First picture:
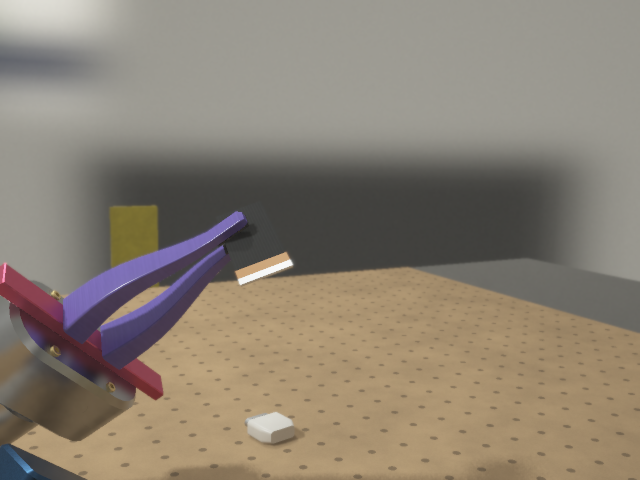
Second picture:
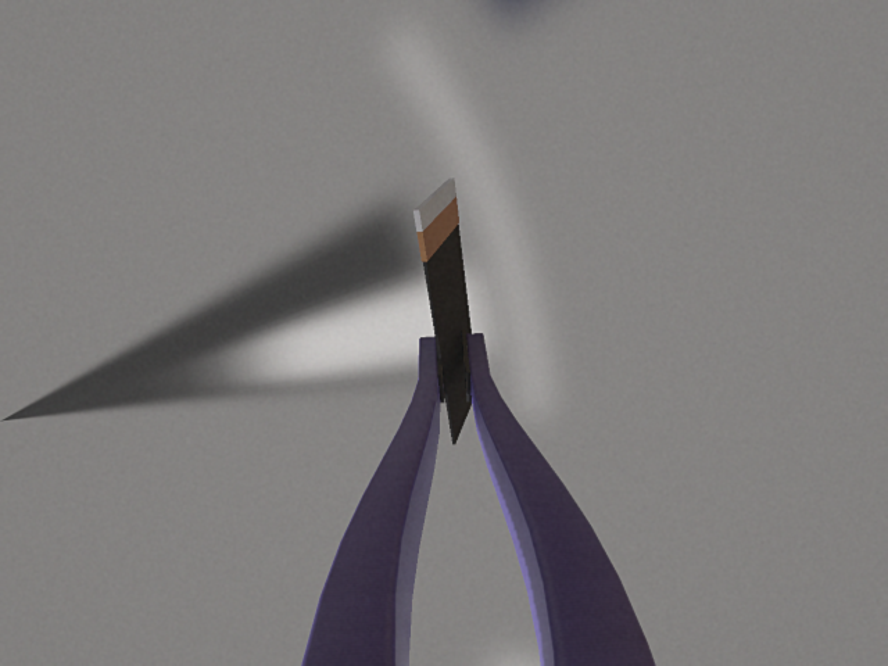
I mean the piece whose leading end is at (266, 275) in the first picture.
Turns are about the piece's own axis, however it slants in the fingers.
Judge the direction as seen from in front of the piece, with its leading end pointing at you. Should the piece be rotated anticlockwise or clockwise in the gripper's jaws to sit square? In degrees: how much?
19° anticlockwise
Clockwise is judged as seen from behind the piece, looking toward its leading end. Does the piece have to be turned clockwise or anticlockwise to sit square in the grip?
Clockwise
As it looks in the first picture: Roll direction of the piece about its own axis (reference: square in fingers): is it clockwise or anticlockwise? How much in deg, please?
19° clockwise
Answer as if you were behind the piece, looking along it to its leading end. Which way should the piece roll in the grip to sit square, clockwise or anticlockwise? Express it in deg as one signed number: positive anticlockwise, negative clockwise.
-19
